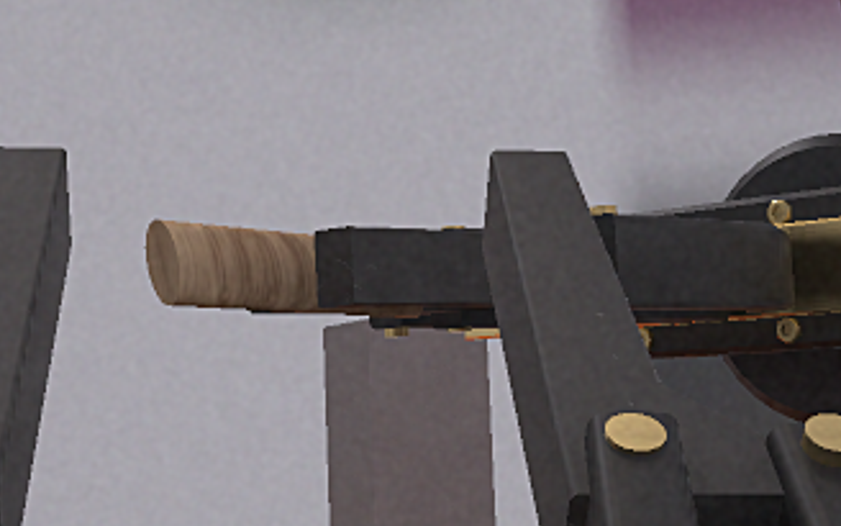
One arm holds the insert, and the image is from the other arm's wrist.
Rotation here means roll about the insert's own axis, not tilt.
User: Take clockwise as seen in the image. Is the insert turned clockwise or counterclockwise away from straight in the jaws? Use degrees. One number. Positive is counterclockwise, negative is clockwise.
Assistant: 16.7
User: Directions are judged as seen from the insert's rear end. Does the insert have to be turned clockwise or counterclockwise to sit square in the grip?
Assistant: counterclockwise
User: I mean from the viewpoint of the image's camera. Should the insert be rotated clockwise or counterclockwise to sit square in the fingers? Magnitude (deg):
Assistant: 16.7 degrees clockwise
